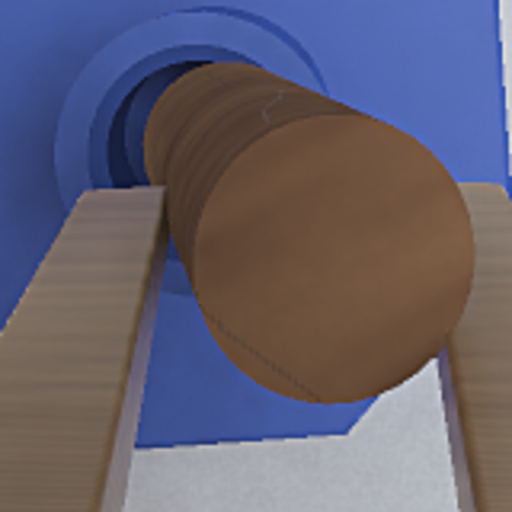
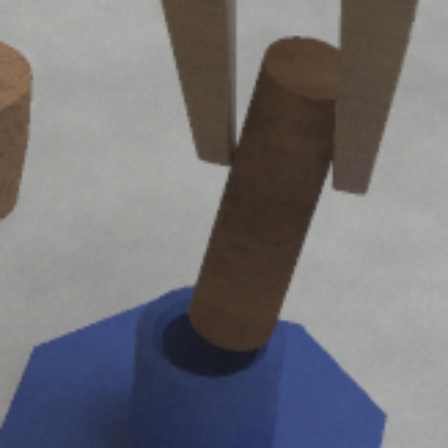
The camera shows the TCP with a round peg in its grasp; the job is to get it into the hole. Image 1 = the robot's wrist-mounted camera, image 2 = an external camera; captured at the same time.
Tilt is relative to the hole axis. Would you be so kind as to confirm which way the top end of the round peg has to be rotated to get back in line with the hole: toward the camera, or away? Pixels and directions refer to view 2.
Away
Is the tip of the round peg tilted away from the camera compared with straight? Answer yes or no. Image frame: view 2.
yes
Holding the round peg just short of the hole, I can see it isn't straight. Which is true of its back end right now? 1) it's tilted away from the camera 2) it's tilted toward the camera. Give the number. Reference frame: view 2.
2
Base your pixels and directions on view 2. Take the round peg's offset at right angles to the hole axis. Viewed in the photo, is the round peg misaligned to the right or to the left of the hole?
Right
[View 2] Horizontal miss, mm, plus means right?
4.0 mm
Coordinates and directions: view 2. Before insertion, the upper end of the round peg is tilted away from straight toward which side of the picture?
Right
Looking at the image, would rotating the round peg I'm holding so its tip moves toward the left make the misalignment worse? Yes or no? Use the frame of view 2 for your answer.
Yes
